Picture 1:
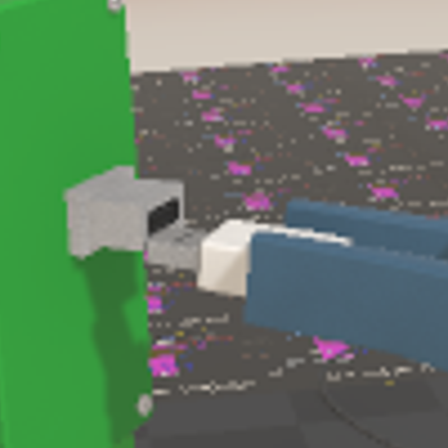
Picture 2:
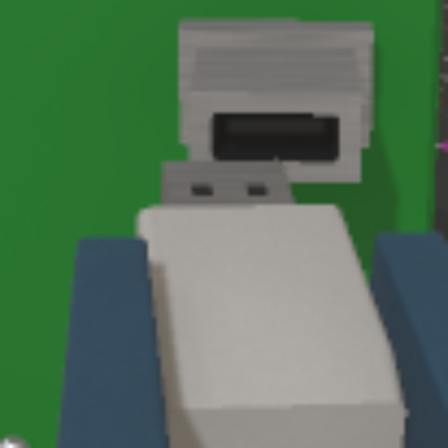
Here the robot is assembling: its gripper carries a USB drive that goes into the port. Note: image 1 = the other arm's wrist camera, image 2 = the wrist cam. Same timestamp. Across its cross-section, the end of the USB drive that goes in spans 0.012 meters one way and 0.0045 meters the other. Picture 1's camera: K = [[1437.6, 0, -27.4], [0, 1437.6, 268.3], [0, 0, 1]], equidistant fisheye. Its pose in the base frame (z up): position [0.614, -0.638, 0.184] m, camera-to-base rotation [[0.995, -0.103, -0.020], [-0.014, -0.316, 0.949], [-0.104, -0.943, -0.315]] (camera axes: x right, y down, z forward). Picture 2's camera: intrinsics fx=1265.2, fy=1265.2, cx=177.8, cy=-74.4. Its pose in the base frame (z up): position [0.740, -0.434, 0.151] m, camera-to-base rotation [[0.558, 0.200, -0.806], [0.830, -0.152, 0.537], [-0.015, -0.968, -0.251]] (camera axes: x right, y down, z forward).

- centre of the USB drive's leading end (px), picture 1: [156, 243]
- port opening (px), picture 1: [163, 216]
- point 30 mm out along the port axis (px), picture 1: [297, 231]
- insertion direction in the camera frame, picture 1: [-0.79, -0.11, 0.60]
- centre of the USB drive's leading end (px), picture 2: [221, 178]
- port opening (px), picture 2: [275, 137]
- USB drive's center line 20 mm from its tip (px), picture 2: [249, 303]
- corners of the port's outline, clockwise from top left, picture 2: [211, 112], [339, 114], [338, 162], [211, 160]
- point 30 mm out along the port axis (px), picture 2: [275, 298]
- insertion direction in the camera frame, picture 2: [0.07, -0.25, 0.97]
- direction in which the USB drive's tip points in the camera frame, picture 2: [-0.09, -0.34, 0.93]
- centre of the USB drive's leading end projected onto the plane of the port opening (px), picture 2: [221, 173]
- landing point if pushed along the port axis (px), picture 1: [151, 243]

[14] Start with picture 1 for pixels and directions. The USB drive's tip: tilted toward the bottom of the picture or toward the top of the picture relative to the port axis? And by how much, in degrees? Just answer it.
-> up, 2°

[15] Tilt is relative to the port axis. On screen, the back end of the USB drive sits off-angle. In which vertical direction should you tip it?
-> Up

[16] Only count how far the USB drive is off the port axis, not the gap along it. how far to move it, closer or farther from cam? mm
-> farther, 3.7 mm

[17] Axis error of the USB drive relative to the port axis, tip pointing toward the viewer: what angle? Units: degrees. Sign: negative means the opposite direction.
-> 11

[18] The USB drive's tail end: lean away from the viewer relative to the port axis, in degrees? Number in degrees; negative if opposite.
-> 11
